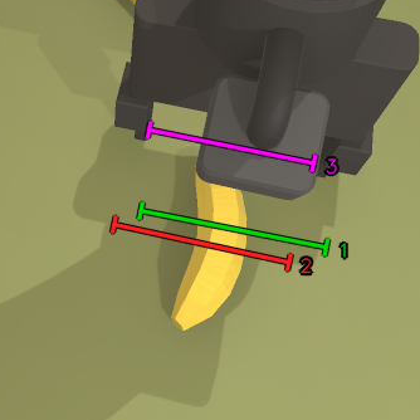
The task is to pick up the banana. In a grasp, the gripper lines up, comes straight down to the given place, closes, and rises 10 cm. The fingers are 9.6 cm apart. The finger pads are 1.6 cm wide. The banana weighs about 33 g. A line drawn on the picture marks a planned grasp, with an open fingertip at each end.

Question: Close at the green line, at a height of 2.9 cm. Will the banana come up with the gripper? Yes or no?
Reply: No
